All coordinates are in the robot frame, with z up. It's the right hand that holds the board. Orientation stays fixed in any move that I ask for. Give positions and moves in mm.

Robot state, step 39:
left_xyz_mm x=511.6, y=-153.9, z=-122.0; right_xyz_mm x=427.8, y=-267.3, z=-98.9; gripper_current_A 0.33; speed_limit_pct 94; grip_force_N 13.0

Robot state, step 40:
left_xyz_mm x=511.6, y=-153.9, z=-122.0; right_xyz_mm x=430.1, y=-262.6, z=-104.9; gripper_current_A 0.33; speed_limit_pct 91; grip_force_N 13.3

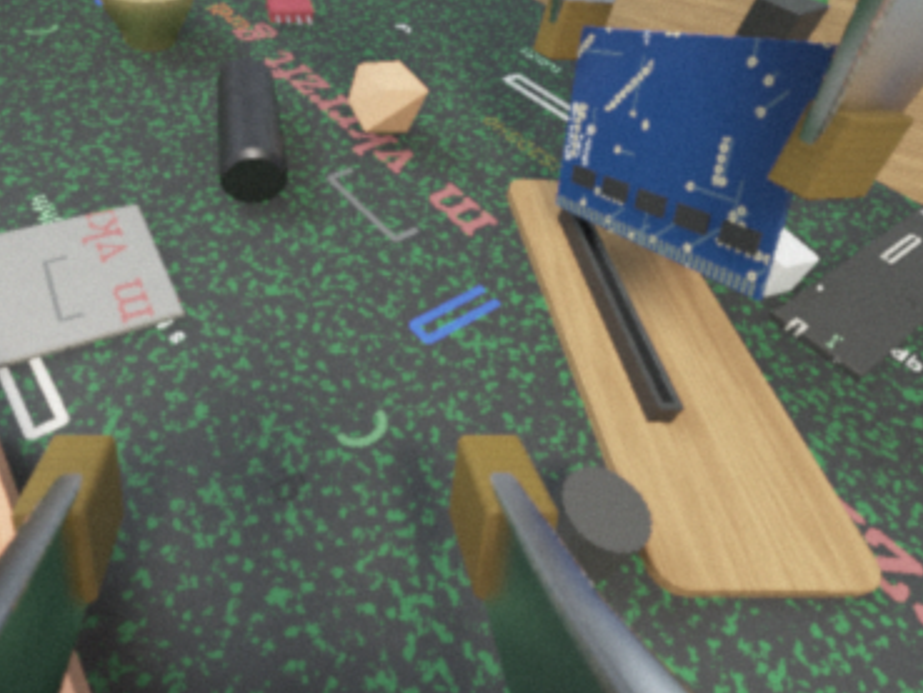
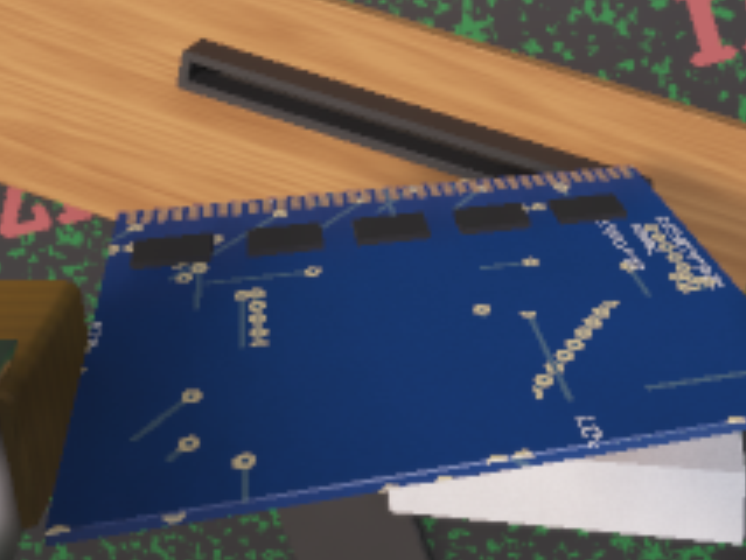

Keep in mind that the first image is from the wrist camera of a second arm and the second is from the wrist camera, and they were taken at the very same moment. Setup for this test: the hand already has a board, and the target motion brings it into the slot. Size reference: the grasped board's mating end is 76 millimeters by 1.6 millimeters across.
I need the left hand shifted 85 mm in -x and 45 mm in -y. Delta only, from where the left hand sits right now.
x=-85.0, y=-45.0, z=0.0

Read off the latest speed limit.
91%
